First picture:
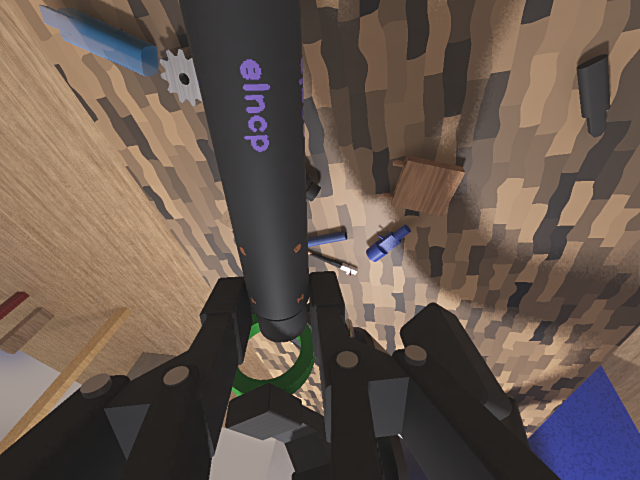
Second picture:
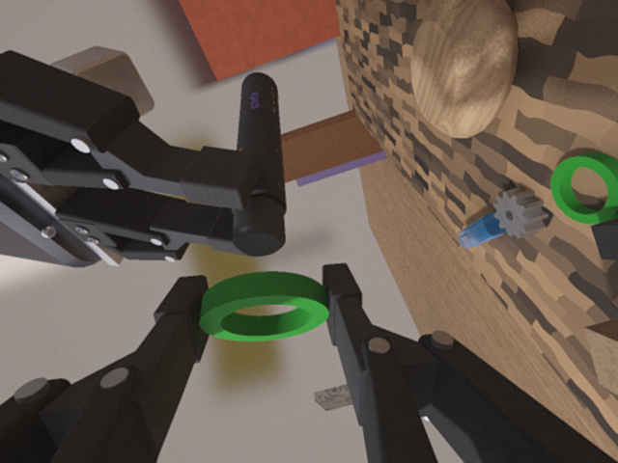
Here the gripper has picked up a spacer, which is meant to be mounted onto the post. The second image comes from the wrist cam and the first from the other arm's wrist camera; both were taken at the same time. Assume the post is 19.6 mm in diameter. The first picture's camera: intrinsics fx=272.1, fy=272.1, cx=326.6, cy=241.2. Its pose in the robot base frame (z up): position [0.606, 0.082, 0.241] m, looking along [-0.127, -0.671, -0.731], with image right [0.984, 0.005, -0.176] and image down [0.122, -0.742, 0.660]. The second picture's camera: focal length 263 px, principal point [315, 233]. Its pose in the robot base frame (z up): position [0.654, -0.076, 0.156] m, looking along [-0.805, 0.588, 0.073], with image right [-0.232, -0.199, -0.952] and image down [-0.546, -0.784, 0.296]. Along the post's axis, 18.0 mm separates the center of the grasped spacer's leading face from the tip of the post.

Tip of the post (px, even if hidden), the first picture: [283, 324]
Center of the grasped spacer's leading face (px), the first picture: [268, 346]
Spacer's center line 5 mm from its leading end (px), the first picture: [269, 352]
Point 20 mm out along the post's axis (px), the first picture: [287, 350]
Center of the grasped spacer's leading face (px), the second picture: [266, 300]
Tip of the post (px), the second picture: [259, 245]
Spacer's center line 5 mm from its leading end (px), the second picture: [266, 313]
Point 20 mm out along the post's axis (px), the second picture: [259, 296]
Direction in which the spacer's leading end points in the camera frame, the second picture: [-0.13, -0.79, 0.60]
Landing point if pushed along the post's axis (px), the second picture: [266, 256]
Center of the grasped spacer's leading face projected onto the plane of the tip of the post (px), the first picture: [263, 322]
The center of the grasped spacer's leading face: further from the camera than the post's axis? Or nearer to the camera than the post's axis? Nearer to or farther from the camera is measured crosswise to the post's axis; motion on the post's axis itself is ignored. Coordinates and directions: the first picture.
Further
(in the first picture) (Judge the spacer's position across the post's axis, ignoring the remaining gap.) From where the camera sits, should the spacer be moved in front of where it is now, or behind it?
in front
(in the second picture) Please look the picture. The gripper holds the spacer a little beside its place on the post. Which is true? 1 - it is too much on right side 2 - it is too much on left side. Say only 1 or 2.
1
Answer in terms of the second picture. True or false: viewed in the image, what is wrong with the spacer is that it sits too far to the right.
True
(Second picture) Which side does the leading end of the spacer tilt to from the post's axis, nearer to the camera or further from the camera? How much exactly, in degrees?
Further, 1°
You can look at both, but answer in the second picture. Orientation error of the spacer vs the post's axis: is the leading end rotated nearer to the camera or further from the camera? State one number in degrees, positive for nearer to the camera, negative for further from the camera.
-1
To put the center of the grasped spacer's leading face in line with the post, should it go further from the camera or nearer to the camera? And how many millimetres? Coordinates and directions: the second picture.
Nearer, 8.1 mm
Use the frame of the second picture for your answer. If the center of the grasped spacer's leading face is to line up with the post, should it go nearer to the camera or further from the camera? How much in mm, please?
Nearer, 8.1 mm
